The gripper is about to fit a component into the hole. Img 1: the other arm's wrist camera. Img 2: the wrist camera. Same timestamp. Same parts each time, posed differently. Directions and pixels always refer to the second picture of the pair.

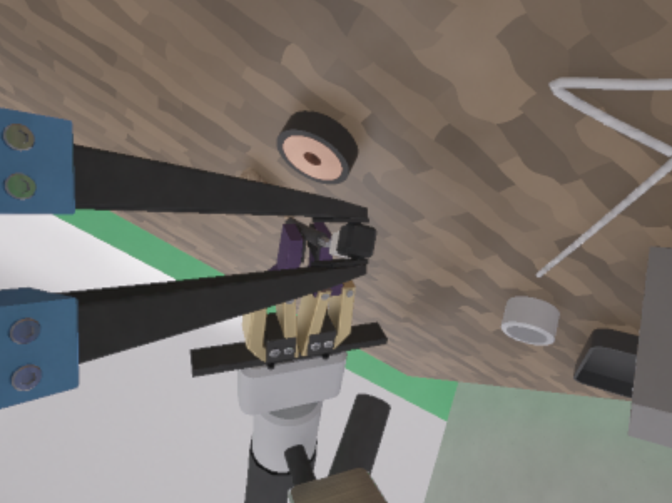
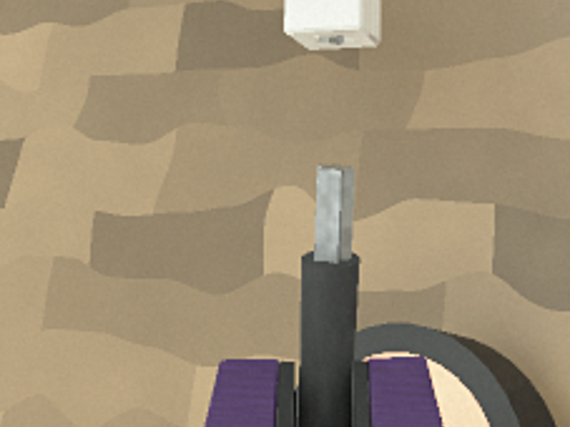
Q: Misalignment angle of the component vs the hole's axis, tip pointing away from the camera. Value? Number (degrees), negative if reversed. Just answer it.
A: -17.6
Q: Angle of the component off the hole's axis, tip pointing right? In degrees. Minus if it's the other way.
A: 1.8
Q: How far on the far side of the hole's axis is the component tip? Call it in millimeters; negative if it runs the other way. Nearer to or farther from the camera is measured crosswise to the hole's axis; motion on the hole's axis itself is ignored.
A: 2
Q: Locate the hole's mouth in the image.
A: (333, 40)

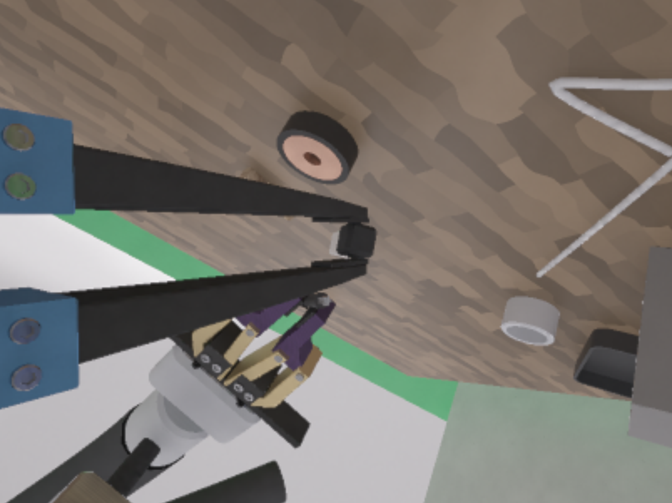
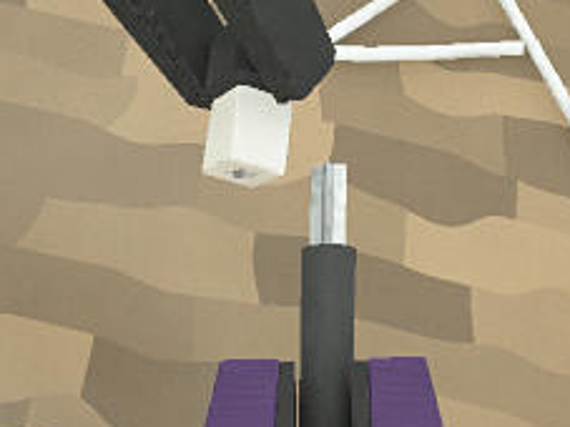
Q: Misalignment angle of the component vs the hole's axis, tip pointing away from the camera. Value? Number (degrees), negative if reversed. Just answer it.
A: -3.1
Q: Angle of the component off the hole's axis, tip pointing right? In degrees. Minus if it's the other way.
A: -4.5
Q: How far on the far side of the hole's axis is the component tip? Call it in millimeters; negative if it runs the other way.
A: -21
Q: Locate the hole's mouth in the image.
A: (242, 174)
